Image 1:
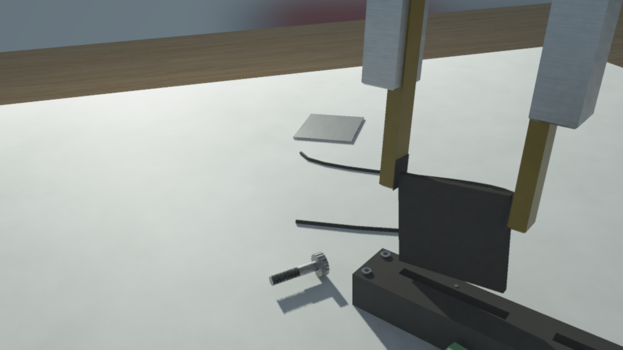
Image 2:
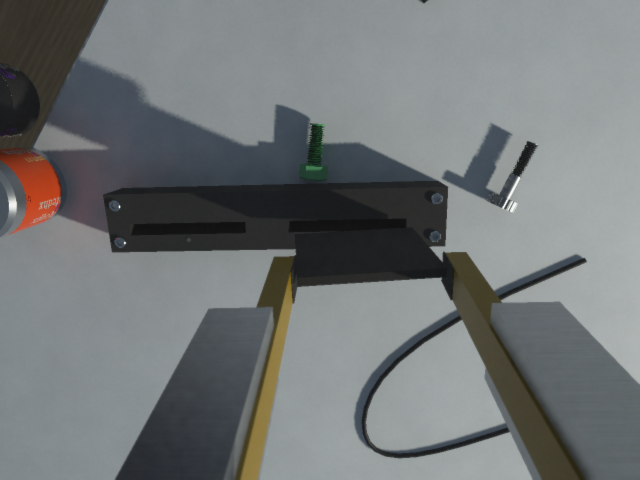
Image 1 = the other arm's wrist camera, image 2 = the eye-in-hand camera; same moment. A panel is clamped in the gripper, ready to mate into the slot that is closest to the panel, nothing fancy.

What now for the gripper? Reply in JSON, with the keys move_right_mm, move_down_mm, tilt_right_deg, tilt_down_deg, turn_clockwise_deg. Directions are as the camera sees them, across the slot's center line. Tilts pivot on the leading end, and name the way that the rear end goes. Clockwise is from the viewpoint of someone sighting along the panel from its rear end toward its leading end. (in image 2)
{"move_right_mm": -3.0, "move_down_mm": -2.5, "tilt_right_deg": -6, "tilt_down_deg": -4, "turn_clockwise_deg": 1}
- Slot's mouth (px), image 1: (451, 292)
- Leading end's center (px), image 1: (449, 274)
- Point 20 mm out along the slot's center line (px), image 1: (454, 259)
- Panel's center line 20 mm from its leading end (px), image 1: (450, 239)
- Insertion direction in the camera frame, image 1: [0.04, 0.89, 0.46]
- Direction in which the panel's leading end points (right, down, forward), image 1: [0.07, 0.93, 0.35]
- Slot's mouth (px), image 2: (347, 225)
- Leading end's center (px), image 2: (353, 234)
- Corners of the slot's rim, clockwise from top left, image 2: (288, 220), (406, 218), (406, 230), (288, 232)
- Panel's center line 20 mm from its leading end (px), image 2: (360, 249)
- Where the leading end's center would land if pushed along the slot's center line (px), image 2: (353, 230)
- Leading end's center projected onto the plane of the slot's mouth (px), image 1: (448, 287)
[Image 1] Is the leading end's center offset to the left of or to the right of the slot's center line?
Left
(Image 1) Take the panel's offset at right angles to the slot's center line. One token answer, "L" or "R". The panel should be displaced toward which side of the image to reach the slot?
R
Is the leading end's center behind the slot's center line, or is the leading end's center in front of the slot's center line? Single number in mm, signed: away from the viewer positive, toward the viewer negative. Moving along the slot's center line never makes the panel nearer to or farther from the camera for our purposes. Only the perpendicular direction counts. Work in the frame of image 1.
3.5
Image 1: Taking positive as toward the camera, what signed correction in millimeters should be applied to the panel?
+3.5 mm
